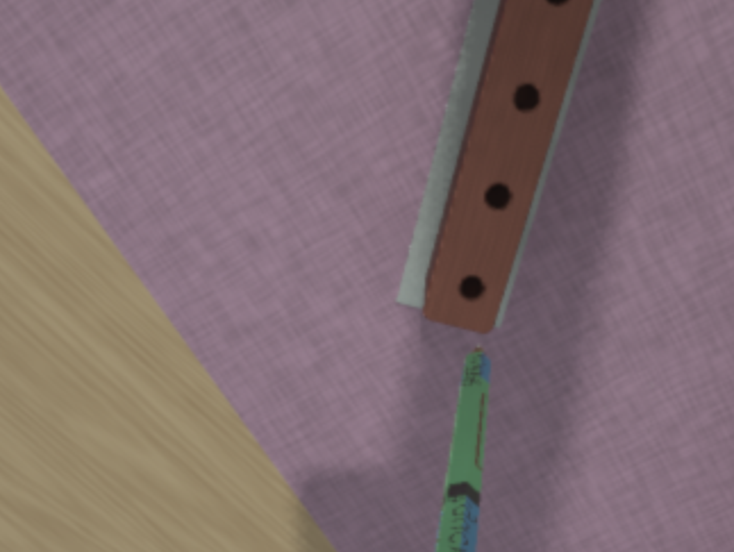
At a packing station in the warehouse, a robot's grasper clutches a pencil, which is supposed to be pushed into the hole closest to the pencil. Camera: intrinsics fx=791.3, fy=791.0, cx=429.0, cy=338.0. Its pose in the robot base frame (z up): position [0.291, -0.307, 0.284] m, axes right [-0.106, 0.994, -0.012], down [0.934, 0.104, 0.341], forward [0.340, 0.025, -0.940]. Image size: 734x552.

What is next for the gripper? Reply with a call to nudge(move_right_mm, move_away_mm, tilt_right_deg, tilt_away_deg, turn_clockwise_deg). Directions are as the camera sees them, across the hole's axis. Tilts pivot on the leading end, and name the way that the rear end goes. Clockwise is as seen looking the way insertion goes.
nudge(0.1, 0.0, 6, -3, 0)

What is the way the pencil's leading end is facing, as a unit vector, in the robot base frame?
[-0.07, 0.09, -0.99]

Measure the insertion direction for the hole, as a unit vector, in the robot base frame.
[0.00, 0.00, -1.00]

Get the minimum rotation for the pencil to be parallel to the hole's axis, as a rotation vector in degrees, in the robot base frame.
[-5, -4, 0]

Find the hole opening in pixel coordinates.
[471, 288]

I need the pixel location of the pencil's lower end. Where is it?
[479, 345]

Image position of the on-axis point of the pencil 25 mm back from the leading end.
[474, 389]

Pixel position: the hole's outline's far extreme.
[473, 299]

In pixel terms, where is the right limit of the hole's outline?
[483, 286]

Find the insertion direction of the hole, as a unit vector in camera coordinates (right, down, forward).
[0.01, -0.34, 0.94]

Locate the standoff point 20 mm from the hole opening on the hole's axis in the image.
[474, 307]

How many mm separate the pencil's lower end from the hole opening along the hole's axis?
Unclear from this far: probably 36 to 63 mm. A closer look would help.

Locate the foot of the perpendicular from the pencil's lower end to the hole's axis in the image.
[479, 345]

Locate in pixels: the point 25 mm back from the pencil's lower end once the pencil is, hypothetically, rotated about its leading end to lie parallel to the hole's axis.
[484, 383]

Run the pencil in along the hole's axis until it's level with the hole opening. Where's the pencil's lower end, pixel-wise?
[471, 288]
